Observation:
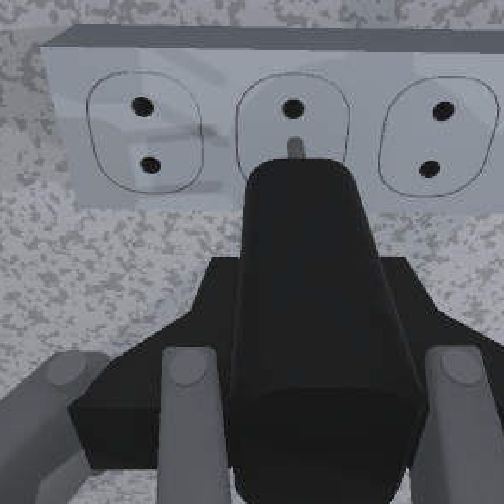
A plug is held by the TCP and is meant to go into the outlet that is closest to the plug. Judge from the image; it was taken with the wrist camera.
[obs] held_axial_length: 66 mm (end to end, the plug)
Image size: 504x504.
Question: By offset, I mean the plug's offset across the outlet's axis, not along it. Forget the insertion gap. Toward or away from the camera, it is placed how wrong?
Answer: Too far away from the camera
